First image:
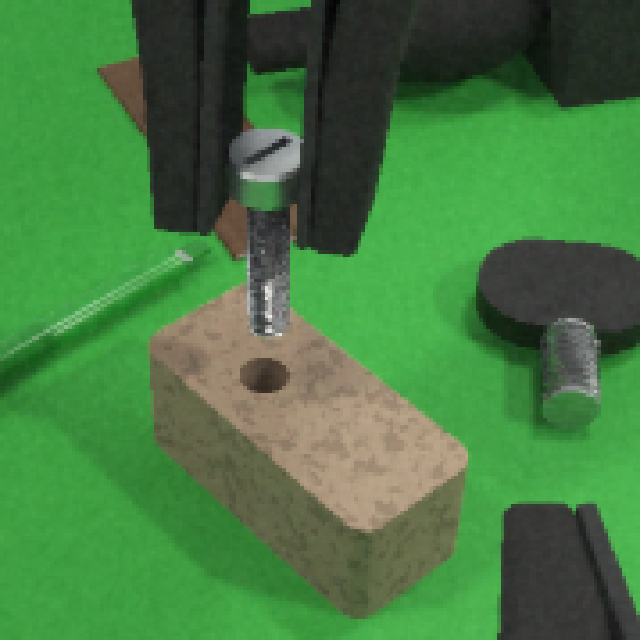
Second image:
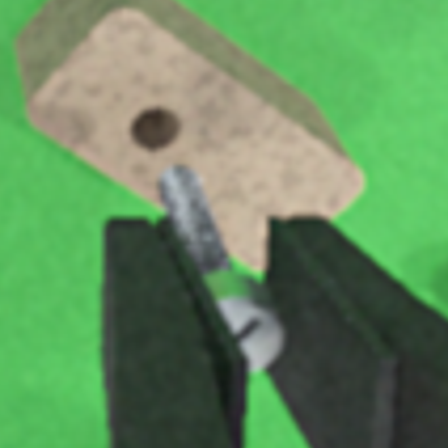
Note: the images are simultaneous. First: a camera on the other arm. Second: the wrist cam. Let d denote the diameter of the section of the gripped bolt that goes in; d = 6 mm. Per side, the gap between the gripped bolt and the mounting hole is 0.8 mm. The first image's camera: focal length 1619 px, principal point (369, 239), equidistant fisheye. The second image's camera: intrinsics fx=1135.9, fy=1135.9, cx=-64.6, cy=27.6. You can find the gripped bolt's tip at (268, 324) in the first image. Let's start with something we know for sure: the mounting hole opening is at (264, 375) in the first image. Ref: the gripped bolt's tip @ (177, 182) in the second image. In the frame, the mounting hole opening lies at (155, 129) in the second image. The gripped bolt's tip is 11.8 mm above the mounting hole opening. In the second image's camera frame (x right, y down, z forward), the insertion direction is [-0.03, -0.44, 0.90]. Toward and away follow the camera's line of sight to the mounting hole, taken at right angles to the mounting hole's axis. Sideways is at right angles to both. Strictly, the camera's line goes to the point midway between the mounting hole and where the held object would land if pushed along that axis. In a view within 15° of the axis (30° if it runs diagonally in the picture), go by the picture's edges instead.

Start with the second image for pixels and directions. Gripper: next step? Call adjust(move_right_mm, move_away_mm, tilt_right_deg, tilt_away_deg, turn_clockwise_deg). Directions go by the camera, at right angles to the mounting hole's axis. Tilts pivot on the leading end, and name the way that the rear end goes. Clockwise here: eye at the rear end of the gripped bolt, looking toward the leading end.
adjust(-0.3, -1.4, 1, 0, 0)
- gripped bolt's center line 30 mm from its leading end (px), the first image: (267, 160)
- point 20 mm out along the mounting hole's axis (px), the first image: (265, 276)
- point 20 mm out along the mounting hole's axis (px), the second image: (186, 210)
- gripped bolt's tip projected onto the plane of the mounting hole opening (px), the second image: (160, 136)
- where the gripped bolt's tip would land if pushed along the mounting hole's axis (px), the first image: (267, 381)
